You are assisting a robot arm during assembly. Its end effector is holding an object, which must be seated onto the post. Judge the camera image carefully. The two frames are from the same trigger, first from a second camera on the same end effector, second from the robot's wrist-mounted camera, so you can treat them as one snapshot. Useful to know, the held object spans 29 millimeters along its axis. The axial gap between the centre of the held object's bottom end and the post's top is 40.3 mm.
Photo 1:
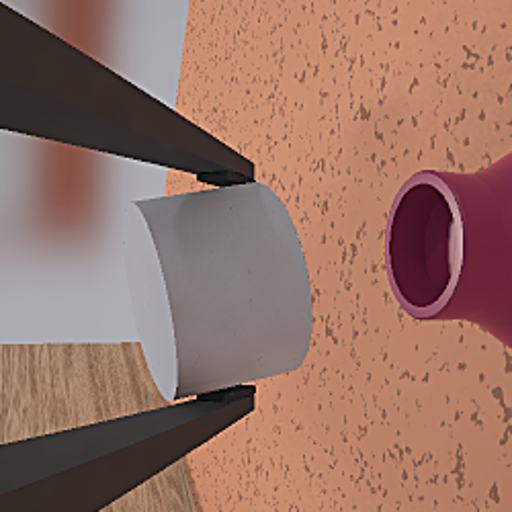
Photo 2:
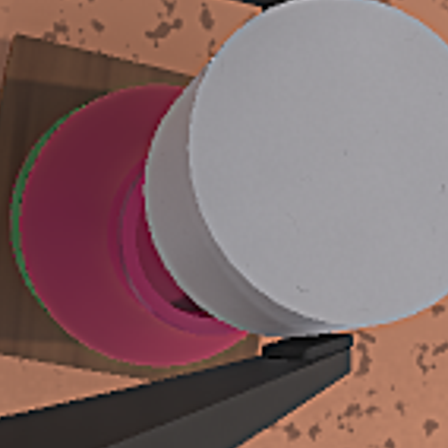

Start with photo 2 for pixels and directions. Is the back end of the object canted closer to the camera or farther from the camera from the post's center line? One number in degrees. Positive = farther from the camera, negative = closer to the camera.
-1
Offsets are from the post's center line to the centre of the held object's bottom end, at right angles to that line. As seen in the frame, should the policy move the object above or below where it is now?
Below
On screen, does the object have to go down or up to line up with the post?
Down
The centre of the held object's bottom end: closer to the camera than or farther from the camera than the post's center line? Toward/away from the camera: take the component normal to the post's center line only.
closer
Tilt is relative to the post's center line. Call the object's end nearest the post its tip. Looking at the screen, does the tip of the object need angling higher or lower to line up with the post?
Higher
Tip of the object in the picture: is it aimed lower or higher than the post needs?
lower
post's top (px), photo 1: (420, 245)
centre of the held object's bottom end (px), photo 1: (270, 277)
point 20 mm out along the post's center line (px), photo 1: (349, 243)
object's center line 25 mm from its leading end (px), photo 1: (163, 299)
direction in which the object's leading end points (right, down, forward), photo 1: [0.94, -0.19, 0.29]
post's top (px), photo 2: (216, 236)
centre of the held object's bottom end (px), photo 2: (283, 194)
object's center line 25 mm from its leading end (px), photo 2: (343, 160)
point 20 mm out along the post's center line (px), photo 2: (247, 242)
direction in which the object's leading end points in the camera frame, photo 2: [-0.33, 0.19, 0.92]
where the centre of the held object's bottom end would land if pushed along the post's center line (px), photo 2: (214, 192)
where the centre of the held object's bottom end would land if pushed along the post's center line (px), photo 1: (421, 278)
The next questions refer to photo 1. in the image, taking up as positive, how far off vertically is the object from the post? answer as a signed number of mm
-8.2 mm
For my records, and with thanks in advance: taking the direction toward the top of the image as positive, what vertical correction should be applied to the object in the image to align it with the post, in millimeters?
+8.2 mm
